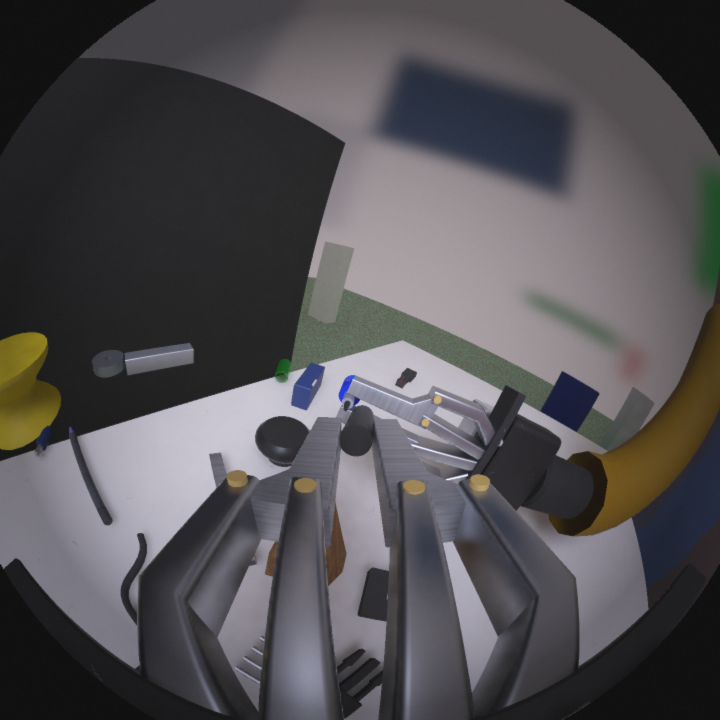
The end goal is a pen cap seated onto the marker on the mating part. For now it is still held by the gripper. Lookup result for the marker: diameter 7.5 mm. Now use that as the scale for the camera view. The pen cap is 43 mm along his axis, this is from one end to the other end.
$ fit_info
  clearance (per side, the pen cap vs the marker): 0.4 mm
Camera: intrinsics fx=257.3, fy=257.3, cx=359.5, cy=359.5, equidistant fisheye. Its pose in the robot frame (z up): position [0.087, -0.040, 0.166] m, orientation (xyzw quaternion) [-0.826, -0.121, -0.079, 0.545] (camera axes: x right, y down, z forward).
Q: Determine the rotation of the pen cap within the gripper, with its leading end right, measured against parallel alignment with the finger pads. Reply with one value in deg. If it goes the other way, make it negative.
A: 4.9
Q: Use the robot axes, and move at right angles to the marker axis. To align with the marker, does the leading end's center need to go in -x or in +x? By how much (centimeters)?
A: -x, 0.90 cm
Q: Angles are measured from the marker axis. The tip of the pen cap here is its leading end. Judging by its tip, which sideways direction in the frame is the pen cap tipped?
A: Right
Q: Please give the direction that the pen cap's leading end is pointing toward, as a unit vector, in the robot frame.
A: [0.06, 0.92, -0.39]
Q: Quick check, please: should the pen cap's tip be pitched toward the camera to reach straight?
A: Yes
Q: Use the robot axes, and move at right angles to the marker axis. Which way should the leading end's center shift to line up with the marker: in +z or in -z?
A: -z
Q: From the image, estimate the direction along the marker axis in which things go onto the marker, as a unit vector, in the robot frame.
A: [0.00, 0.97, -0.23]
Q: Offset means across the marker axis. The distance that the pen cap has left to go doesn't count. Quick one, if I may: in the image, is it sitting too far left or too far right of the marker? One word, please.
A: right
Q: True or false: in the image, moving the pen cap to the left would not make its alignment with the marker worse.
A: True
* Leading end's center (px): [362, 416]
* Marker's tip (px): [345, 409]
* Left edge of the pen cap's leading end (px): [351, 413]
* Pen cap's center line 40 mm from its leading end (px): [356, 438]
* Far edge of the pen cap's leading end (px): [359, 427]
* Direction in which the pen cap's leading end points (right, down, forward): [0.06, 0.02, 1.00]
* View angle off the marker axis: 21.1 degrees
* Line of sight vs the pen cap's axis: 12.0 degrees
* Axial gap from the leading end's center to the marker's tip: 0.92 cm
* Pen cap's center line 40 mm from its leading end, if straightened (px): [357, 456]
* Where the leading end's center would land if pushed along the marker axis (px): [362, 409]
